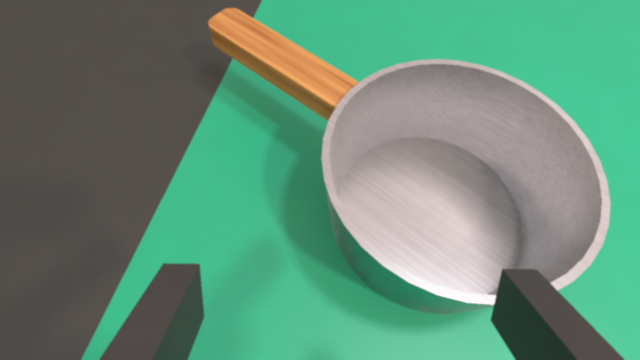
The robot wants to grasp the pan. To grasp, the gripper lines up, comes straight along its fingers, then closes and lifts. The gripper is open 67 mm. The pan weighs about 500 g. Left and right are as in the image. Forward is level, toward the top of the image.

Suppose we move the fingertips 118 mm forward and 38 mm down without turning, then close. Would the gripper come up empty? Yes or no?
Yes

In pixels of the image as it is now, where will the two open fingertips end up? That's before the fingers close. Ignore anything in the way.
(260, 54) and (403, 58)

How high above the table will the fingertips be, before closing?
79 mm

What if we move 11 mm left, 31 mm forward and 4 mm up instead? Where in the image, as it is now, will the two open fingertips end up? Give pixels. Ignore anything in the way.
(172, 162) and (432, 168)

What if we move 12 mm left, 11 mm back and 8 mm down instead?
(149, 348) and (441, 351)

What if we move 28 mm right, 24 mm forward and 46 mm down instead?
(319, 255) and (501, 259)

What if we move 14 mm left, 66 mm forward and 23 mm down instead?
(207, 122) and (390, 127)

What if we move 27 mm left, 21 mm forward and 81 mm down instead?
(189, 287) and (343, 290)
